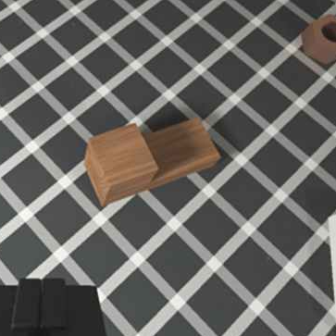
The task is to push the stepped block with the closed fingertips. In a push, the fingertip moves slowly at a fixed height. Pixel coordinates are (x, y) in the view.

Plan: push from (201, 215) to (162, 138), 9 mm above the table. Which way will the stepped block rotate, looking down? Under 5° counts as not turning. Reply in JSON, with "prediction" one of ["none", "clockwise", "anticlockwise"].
{"prediction": "anticlockwise"}
